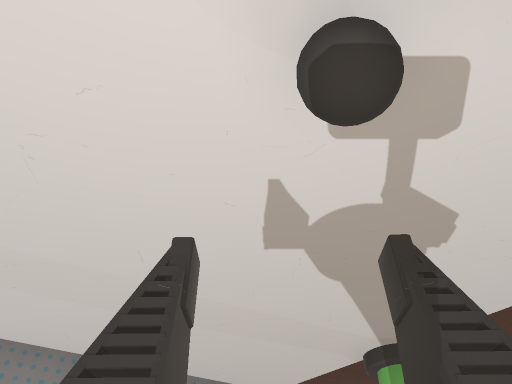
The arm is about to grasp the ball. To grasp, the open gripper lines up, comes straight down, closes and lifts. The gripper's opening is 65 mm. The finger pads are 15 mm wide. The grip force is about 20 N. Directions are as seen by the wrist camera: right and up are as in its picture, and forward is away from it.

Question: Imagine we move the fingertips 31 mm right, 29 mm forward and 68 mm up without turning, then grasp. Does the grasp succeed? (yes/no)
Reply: yes

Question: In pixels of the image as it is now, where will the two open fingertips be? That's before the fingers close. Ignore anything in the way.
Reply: (280, 81) and (432, 78)
